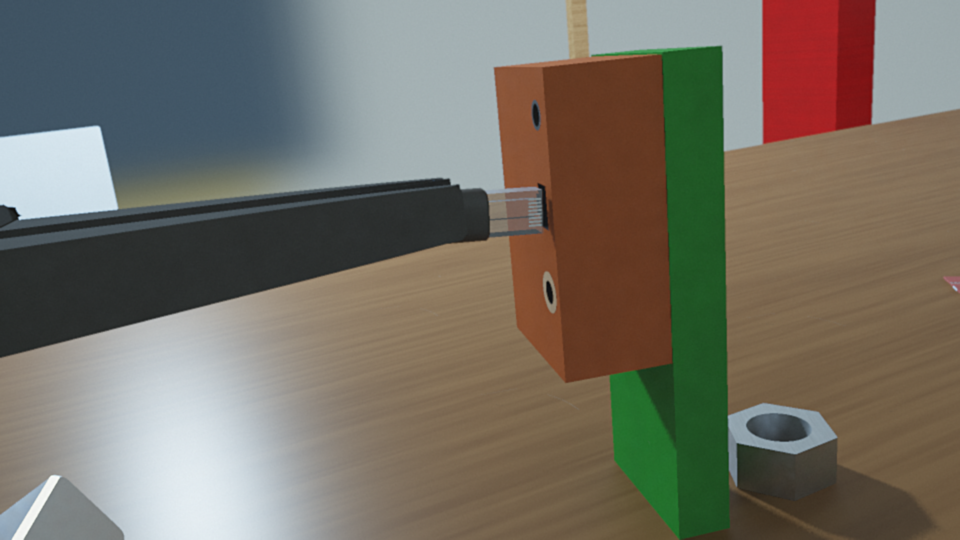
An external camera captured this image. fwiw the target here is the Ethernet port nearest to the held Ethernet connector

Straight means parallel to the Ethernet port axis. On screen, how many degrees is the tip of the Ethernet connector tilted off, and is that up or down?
3.6°, down
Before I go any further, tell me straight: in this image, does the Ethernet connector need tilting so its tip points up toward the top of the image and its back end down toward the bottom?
Yes
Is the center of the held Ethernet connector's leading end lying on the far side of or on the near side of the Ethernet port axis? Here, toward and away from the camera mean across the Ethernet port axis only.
near side
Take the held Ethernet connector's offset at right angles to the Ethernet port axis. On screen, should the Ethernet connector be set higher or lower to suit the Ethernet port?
higher
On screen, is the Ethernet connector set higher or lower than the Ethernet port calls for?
lower
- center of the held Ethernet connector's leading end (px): [539, 209]
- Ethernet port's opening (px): [543, 206]
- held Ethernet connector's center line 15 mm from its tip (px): [485, 213]
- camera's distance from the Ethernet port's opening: 21.8 cm
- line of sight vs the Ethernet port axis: 73.8 degrees
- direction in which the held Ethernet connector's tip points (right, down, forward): [0.98, -0.09, 0.20]
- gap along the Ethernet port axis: 1.9 mm
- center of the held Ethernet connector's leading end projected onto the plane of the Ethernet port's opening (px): [546, 208]
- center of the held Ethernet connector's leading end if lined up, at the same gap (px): [536, 207]
